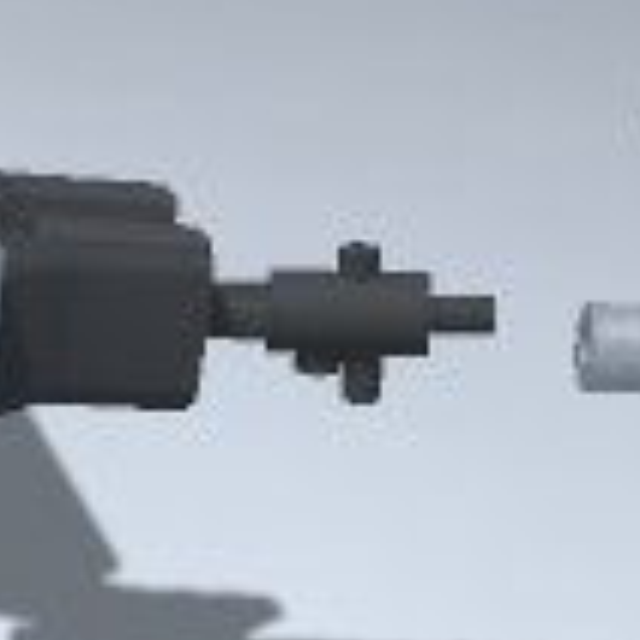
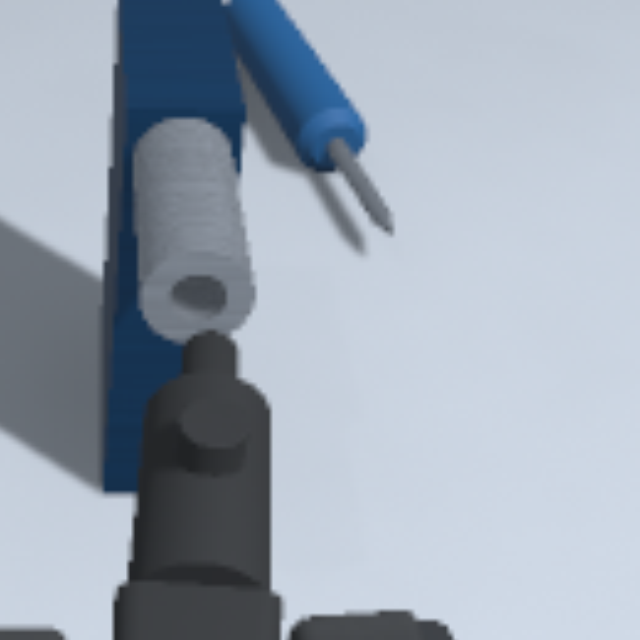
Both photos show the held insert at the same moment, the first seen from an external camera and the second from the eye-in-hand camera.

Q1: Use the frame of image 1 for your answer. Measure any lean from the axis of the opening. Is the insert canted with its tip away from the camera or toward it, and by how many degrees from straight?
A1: Tip toward the camera, 6°
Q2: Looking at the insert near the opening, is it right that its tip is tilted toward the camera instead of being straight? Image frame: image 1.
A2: Yes
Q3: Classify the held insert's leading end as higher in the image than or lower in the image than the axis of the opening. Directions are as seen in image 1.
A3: Higher
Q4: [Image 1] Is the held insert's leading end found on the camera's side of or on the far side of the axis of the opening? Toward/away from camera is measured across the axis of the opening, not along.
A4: Camera's side
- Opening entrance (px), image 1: [584, 346]
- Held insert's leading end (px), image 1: [494, 316]
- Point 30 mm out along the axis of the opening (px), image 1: [321, 333]
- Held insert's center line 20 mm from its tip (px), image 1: [315, 312]
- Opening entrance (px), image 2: [198, 298]
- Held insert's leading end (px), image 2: [210, 350]
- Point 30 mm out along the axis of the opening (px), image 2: [224, 560]
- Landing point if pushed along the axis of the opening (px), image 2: [201, 270]
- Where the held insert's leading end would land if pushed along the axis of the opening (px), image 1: [587, 321]
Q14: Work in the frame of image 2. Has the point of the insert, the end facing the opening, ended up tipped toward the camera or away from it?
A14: Toward the camera
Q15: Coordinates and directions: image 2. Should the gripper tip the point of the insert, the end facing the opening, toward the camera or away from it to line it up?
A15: Away from it
